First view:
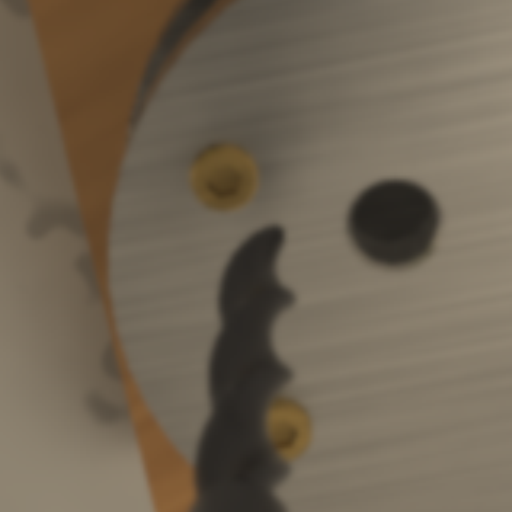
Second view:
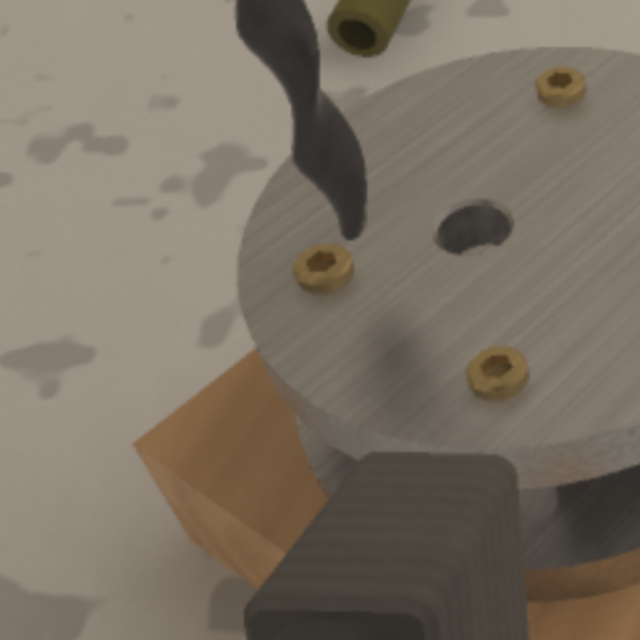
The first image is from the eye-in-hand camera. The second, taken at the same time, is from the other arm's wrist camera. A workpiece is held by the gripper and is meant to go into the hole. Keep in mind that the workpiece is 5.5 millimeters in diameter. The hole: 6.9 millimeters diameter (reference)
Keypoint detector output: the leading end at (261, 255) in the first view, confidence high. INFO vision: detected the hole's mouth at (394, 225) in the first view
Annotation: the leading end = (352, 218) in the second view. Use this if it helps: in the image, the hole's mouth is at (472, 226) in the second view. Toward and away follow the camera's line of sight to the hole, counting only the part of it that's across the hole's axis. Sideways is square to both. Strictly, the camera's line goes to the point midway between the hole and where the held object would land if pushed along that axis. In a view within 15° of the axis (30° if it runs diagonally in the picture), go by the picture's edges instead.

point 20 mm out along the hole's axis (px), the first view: (415, 320)
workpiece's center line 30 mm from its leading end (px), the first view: (247, 420)
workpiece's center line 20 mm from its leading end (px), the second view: (282, 42)
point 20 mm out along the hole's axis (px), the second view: (431, 66)
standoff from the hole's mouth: 8.1 mm
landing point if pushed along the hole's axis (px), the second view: (373, 279)
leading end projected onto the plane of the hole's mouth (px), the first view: (260, 220)

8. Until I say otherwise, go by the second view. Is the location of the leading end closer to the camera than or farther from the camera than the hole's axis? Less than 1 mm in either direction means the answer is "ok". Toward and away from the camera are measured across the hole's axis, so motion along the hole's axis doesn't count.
closer

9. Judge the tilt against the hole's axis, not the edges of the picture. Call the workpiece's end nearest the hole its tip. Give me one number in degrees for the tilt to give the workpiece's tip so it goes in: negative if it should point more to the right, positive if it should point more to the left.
+2°

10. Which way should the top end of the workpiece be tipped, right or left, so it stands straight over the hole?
It should be tipped right.

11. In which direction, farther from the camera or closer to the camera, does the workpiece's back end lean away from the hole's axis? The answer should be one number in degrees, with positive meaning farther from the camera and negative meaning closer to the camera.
0

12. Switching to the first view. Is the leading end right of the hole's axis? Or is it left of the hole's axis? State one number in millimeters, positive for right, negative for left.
-10.3

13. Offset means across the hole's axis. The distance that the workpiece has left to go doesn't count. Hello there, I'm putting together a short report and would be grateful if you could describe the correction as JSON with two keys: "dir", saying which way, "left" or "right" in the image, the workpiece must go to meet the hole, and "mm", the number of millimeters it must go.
{"dir": "right", "mm": 10.3}

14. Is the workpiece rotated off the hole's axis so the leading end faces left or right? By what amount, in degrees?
right, 2°

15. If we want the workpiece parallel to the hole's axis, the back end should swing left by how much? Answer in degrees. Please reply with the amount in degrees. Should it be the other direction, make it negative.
-2
